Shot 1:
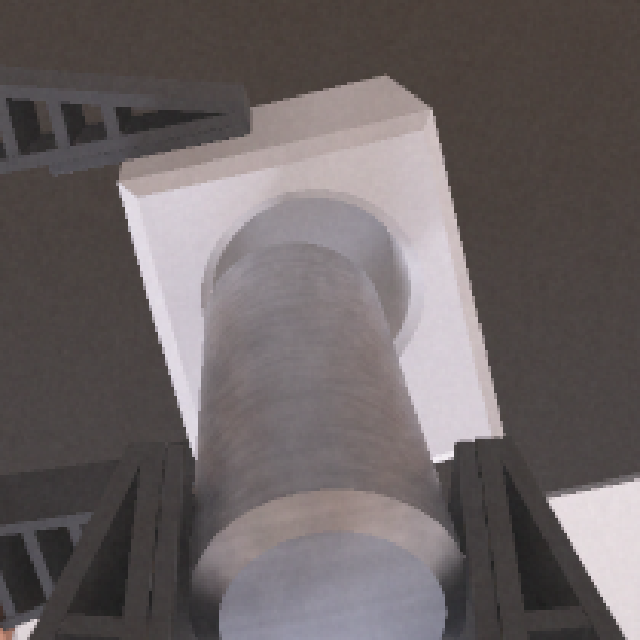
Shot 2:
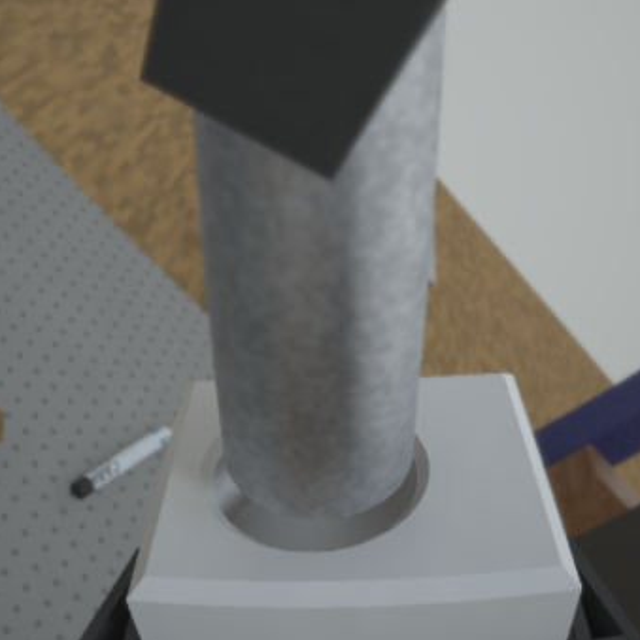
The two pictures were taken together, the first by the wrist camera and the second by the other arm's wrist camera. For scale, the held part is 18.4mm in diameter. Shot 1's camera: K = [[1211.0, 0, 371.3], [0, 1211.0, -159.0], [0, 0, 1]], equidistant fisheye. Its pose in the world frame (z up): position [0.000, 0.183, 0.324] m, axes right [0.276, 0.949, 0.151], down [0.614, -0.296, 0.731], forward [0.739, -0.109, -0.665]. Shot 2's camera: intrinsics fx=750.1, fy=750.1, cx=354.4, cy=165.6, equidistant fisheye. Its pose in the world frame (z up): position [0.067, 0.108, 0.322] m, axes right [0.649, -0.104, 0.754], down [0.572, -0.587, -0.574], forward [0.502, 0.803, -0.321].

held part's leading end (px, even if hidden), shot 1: (293, 317)
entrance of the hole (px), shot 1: (313, 296)
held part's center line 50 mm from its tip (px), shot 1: (328, 583)
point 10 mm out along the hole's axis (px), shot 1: (325, 326)
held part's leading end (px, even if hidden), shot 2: (318, 462)
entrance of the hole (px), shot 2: (314, 466)
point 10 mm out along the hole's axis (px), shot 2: (308, 392)
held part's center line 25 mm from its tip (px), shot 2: (316, 246)
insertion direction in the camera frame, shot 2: [0.02, 0.94, 0.34]
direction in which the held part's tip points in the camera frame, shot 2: [-0.02, 0.92, 0.40]
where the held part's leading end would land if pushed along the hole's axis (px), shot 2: (319, 484)
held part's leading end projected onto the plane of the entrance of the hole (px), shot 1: (290, 308)
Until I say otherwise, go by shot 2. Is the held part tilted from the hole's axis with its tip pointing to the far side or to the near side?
far side
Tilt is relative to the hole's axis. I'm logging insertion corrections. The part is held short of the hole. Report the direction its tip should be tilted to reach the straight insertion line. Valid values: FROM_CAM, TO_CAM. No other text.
TO_CAM
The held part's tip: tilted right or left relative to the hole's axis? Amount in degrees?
left, 2°
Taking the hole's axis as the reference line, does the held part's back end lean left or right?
right
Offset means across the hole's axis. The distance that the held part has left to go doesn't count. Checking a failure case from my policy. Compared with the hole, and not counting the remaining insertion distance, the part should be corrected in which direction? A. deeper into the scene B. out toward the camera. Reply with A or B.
A
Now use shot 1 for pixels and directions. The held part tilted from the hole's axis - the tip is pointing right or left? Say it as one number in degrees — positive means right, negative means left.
+4
